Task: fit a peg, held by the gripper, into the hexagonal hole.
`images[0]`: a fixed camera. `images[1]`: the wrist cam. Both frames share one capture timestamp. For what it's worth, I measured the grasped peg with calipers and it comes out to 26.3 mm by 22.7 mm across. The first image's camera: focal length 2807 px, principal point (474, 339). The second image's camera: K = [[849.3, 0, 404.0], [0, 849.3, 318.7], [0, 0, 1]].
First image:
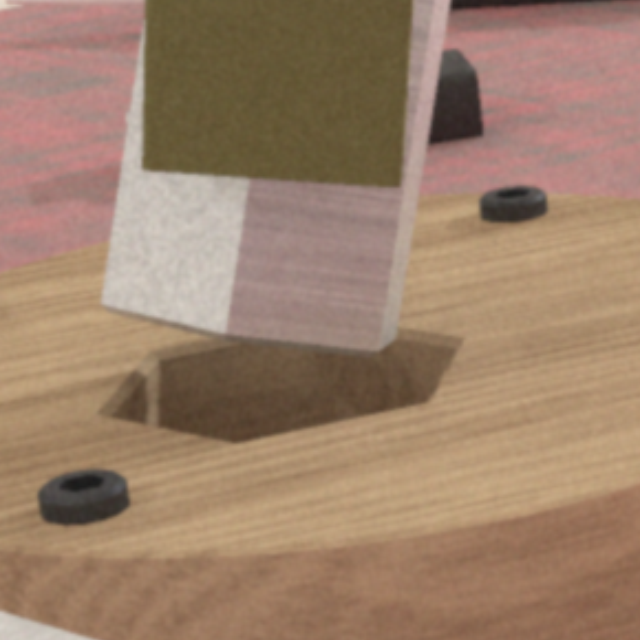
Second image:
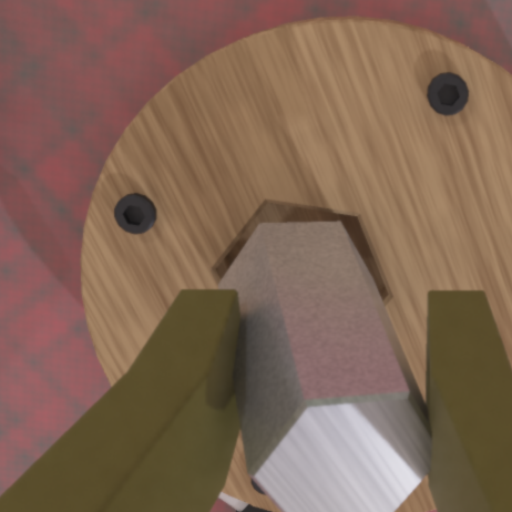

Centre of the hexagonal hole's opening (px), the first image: (284, 375)
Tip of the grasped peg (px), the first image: (250, 329)
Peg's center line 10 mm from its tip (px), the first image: (269, 210)
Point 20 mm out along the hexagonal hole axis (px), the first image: (255, 142)
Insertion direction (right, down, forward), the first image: [0.10, 0.95, 0.31]
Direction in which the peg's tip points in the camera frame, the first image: [-0.16, 0.98, 0.09]
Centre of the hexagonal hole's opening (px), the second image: (302, 283)
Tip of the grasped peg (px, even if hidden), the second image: (296, 279)
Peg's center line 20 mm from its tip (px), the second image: (317, 351)
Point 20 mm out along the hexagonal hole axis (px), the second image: (293, 325)
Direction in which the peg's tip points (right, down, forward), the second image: [-0.26, -0.58, 0.78]
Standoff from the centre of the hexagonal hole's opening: 4.4 mm
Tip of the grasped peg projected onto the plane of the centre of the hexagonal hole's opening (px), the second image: (298, 271)
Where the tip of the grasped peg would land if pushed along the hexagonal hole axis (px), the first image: (257, 380)
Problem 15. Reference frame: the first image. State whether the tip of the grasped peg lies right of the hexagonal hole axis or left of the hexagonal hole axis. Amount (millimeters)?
2.3 mm left
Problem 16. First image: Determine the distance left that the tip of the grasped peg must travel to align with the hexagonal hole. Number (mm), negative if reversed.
-2.3
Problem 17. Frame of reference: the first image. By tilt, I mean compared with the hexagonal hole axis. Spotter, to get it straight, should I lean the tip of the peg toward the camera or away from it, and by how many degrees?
Away from the camera, 11.2°
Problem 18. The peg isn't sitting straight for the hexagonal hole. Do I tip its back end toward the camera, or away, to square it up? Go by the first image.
Toward
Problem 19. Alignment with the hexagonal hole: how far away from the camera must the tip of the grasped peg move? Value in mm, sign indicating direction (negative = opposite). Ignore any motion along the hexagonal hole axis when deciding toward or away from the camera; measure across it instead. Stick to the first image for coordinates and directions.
0.3
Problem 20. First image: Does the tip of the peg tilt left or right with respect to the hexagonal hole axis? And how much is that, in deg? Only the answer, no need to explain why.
16.1 degrees left
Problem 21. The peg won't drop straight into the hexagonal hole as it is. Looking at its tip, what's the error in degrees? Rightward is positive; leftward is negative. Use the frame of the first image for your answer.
-16.1°
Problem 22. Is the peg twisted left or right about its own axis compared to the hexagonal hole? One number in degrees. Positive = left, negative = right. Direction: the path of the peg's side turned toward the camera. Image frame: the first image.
-5.0
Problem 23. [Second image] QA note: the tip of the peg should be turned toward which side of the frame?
Right
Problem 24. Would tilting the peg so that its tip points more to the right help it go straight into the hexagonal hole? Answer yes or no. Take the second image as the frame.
yes
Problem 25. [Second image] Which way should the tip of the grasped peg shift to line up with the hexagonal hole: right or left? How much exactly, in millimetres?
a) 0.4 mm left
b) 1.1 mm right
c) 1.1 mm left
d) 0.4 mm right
b
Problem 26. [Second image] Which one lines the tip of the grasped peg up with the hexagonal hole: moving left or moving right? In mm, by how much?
1.1 mm right
